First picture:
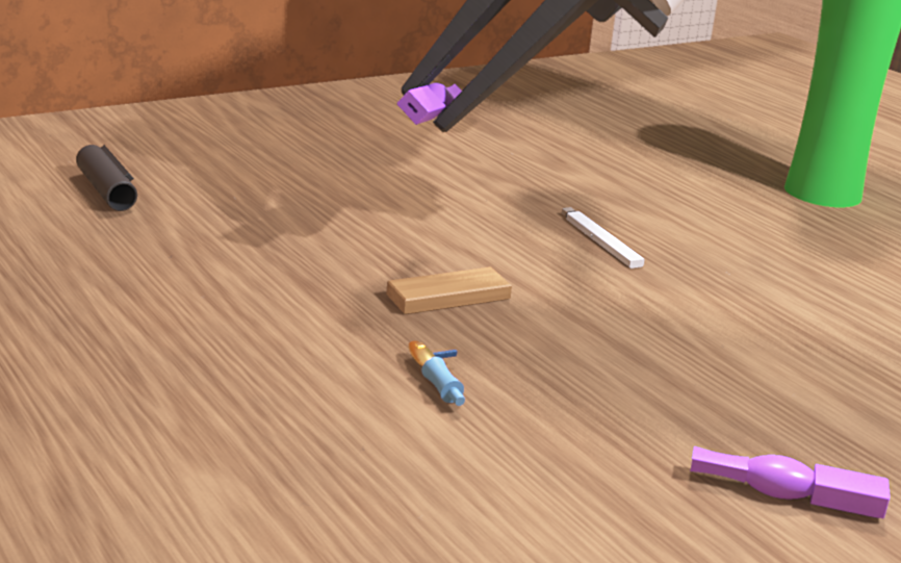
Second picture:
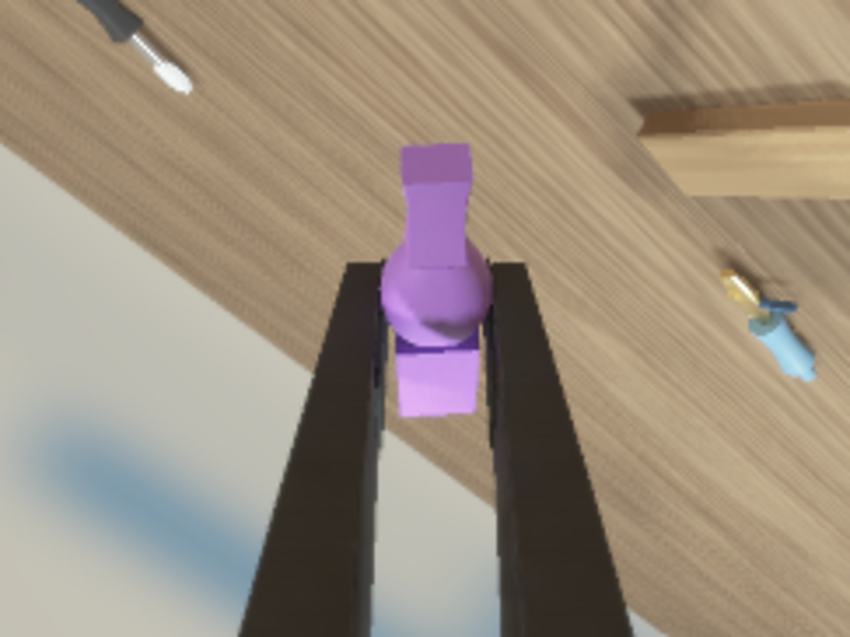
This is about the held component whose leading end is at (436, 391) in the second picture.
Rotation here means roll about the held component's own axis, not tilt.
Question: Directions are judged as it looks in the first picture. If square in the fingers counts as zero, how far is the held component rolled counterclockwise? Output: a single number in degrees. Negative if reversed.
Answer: -4.0

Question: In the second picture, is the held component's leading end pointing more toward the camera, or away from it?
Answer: away
